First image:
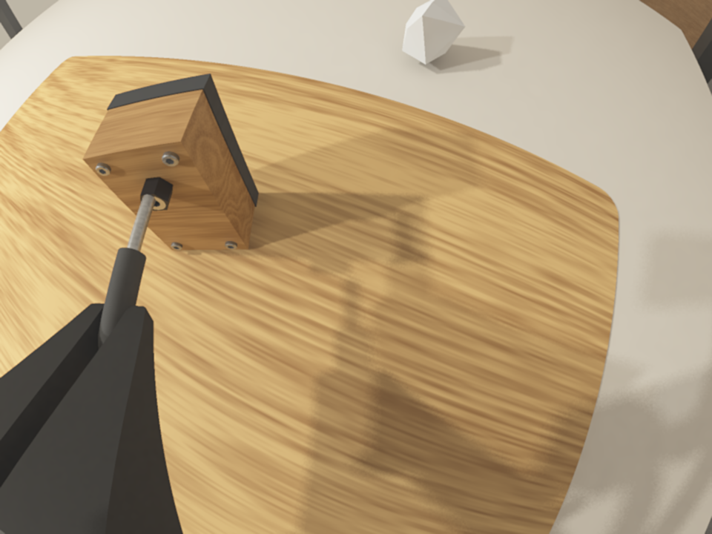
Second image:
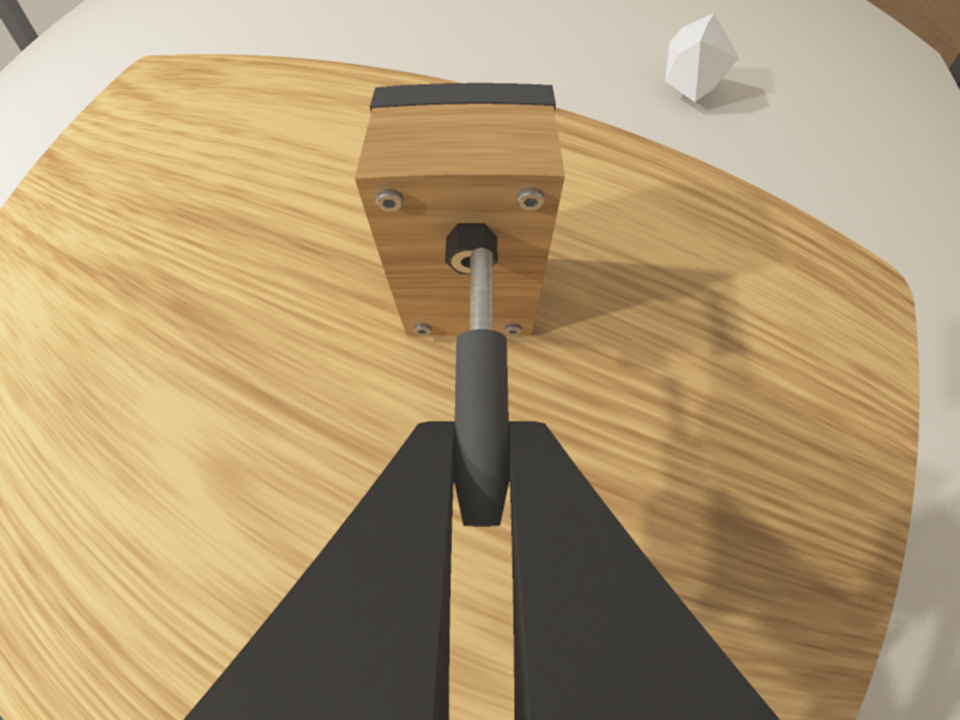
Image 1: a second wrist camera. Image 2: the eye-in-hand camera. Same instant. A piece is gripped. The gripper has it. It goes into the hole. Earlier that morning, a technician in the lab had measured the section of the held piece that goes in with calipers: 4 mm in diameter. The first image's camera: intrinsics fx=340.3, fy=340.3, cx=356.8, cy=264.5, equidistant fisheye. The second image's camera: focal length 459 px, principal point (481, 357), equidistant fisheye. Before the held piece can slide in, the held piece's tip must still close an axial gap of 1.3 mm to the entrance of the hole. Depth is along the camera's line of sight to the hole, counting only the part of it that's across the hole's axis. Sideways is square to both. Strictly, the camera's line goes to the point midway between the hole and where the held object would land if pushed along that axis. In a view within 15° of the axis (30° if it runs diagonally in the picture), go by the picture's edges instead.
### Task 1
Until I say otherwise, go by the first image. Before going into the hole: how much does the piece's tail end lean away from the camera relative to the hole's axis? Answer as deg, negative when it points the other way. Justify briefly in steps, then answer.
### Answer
If it were straight, the piece would be seen about 62° from end-on
It's seen about 60° from end-on
Its tail end leans 62 - 60 = 2° toward the camera, so its leading end points away from the camera
=> -2
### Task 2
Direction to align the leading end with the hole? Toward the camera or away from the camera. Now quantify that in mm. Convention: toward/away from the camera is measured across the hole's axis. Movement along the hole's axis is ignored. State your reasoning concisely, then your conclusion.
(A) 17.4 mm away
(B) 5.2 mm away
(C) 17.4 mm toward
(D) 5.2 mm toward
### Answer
The first image: leading end at (149, 197), hole at (153, 202)
The second image: leading end at (481, 252), hole at (471, 262)
Let g be the gap along the axis, d the offset away from the first image's camera, and s the offset to the right in the first image
s ≈ -1.7 mm
In the first image it looks -1.3 mm out along the axis: 0.88 g + 0.47 d = -1.3
In the second image it looks 1.9 mm across the axis (right is positive): -0.62 d + 0.79 s = 1.9
Solving: g = 1.3 mm, d = -5.2 mm
=> B
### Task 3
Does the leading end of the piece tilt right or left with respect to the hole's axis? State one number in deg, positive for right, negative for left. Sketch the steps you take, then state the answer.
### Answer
Leading end at (149, 197)
30 mm back along its center line: (121, 298)
If it were straight, that would be at (123, 299)
The difference has a component of 1.9 px left
At about 3.74 px/mm, that's 1.9 / 3.74 = 0.5 mm
Its tail end leans asin(0.5 / 30) = 1° that way, so its leading end points right
=> 1
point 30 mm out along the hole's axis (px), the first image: (129, 300)
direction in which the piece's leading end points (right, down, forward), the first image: [0.00, -0.91, 0.41]
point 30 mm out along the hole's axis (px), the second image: (469, 413)
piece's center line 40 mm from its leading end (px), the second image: (481, 475)
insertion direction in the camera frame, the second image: [0.00, -0.92, 0.38]
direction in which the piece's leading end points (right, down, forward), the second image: [0.00, -0.91, 0.41]
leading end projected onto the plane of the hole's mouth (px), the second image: (481, 246)
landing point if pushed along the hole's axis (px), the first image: (151, 193)
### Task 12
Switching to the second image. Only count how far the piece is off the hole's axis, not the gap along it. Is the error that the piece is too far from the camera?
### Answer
No
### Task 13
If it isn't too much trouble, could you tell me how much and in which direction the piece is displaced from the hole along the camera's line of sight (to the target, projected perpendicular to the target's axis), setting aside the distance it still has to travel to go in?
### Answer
5.1 mm toward the camera
